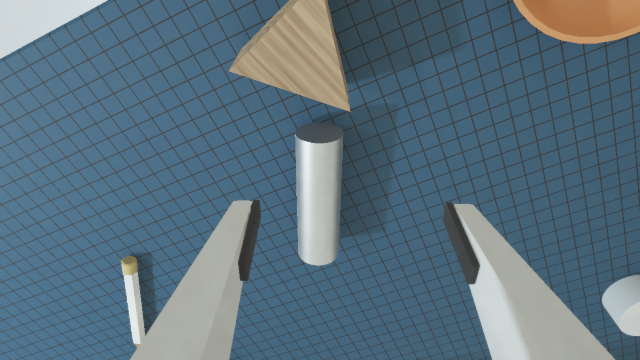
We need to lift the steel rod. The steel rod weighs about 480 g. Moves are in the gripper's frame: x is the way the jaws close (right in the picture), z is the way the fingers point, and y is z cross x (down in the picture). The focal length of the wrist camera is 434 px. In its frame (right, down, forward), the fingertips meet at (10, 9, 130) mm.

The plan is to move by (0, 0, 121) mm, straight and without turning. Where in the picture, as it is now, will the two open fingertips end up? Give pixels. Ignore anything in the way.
(288, 76) and (390, 78)

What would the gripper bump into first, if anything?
The triangular block
